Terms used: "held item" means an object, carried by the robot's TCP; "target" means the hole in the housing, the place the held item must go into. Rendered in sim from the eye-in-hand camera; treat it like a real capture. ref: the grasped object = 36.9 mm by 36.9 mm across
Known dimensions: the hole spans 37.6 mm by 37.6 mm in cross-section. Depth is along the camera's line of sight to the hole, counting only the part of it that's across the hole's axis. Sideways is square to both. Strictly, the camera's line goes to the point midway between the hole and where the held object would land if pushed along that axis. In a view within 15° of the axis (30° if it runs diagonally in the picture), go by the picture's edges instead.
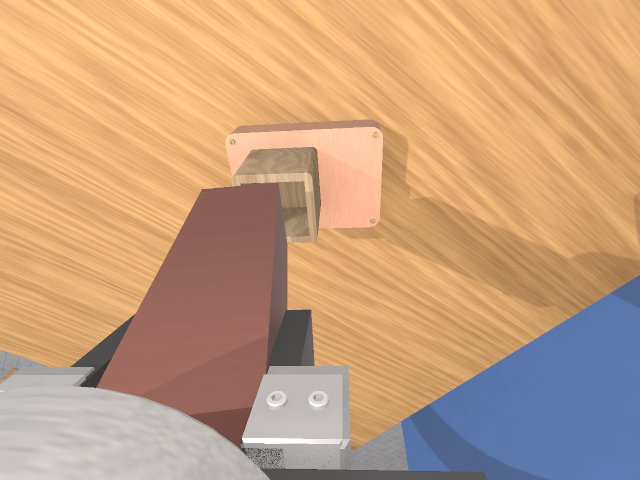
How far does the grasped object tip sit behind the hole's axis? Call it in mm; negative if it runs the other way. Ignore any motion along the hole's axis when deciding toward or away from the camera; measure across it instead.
-6

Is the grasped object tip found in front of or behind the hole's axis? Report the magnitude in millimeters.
in front, 6 mm

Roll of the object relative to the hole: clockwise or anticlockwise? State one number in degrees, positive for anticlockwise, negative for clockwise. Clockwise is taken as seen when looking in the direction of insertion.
0

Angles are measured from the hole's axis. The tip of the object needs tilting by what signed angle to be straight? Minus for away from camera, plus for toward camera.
+4°

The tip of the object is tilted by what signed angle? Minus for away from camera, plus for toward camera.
-4°

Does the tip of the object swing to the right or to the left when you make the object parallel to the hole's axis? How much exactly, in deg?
right, 7°

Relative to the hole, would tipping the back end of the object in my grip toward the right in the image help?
No
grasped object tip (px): (247, 218)
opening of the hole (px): (276, 211)
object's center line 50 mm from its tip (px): (234, 281)
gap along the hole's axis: 30 mm
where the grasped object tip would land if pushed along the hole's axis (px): (259, 193)
